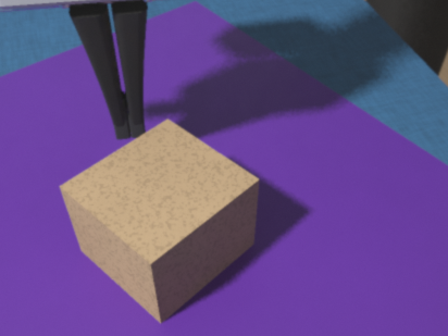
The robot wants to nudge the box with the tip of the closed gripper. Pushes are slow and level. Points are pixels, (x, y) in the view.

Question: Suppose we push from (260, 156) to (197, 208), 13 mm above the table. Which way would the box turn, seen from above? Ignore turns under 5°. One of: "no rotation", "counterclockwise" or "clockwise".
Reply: no rotation
